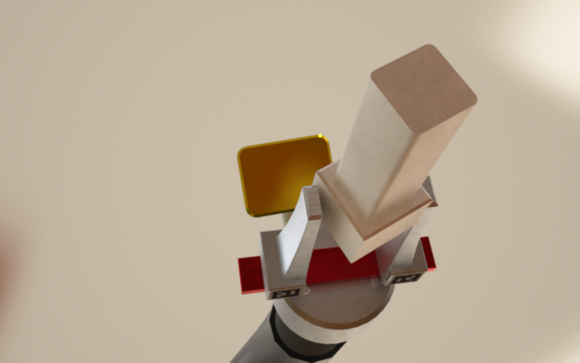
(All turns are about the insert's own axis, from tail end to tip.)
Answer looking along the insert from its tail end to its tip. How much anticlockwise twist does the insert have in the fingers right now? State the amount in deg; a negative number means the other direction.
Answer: -24

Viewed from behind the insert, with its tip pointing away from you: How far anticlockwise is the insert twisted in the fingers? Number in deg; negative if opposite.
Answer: -24
